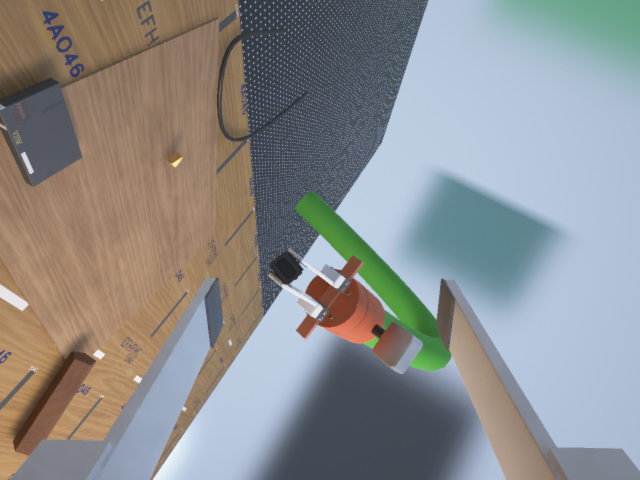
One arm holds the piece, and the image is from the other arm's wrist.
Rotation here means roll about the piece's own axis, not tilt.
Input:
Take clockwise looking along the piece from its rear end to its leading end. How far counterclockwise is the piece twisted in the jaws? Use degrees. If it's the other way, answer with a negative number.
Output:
13
